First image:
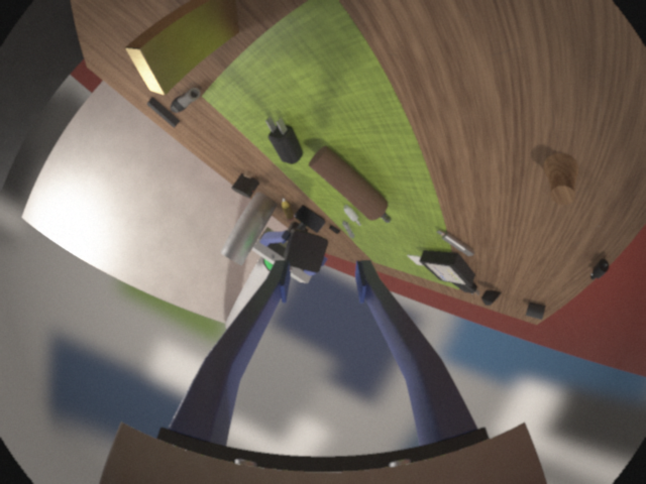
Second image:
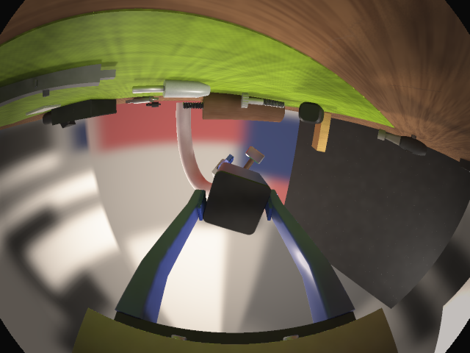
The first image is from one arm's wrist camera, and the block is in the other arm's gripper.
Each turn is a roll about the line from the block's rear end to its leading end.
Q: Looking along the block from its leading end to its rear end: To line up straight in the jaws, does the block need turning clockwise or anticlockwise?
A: Clockwise
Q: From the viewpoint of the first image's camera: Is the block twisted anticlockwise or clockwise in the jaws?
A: Anticlockwise
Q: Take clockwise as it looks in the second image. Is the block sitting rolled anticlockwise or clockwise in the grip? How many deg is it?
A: 19 deg clockwise
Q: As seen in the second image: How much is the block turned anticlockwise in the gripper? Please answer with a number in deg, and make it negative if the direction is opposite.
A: -19
